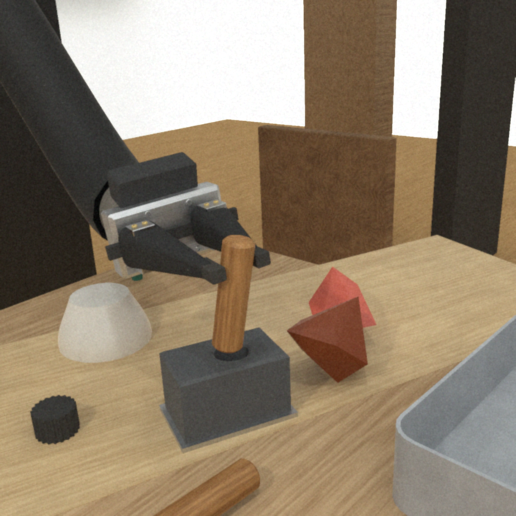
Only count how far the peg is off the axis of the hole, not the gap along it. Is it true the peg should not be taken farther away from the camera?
No

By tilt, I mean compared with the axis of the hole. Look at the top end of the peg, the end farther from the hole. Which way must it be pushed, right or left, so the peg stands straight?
Left

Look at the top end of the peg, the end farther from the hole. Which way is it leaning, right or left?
Right

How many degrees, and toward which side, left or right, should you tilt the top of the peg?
9 degrees, left

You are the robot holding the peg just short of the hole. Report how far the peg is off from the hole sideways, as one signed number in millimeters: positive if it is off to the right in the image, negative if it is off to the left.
-2.6 mm

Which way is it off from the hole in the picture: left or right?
Left
